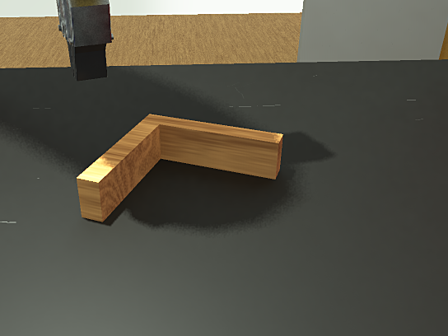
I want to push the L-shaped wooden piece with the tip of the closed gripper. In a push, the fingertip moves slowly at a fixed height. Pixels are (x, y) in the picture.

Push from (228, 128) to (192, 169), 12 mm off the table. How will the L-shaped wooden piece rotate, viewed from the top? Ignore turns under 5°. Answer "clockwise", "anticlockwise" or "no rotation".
clockwise
